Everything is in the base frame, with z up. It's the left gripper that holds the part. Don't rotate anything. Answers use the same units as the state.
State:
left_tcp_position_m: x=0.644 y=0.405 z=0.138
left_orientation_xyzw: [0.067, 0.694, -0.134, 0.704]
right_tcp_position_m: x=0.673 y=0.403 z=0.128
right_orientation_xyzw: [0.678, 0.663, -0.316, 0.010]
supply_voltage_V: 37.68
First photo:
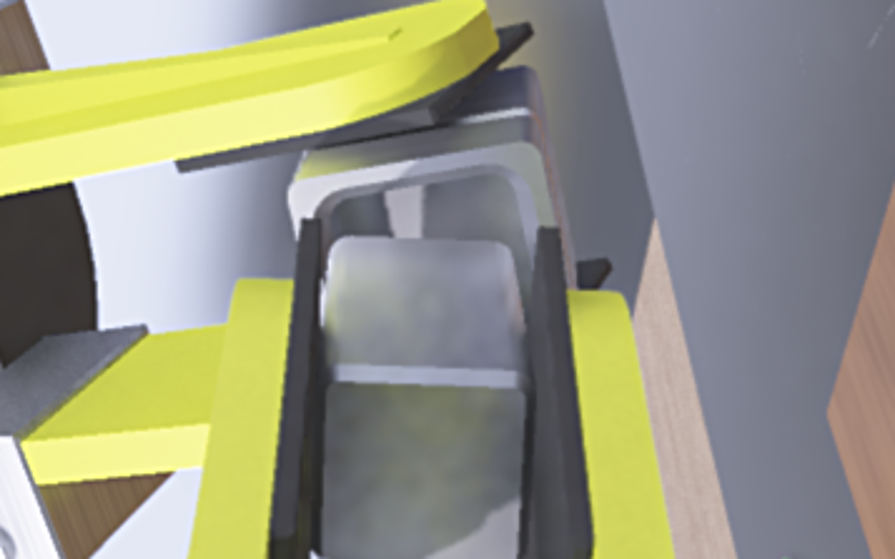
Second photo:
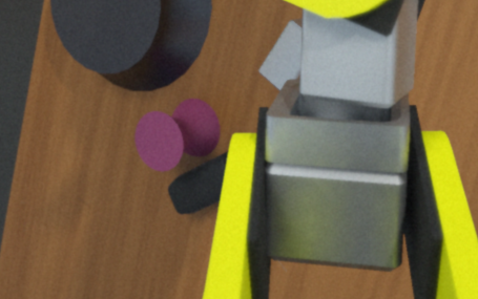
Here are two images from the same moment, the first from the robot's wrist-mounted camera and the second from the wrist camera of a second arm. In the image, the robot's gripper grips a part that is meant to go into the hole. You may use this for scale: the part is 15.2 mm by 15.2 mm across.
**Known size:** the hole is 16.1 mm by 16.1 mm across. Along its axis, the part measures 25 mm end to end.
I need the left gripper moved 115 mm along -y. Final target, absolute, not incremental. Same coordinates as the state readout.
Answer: x=0.644 y=0.290 z=0.138
